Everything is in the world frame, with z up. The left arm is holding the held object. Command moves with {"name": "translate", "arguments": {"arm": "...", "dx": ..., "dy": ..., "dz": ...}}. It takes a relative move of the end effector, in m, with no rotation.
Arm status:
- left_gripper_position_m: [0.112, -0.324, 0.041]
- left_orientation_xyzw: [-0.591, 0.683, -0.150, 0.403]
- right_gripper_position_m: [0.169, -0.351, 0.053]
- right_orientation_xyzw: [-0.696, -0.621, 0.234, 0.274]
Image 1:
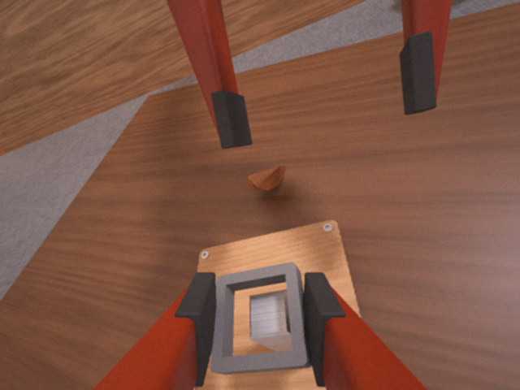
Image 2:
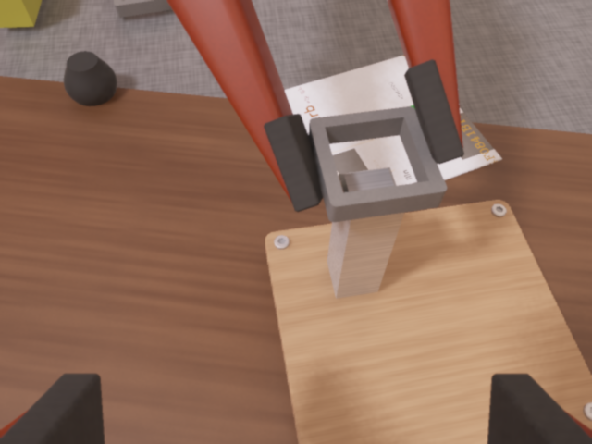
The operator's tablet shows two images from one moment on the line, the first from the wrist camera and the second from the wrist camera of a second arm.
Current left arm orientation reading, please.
[-0.591, 0.683, -0.150, 0.403]

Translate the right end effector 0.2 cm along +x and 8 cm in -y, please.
{"name": "translate", "arguments": {"arm": "right", "dx": 0.002, "dy": -0.080, "dz": 0.000}}

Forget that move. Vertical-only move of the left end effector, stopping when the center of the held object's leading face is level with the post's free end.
{"name": "translate", "arguments": {"arm": "left", "dx": 0.000, "dy": 0.000, "dz": -0.004}}
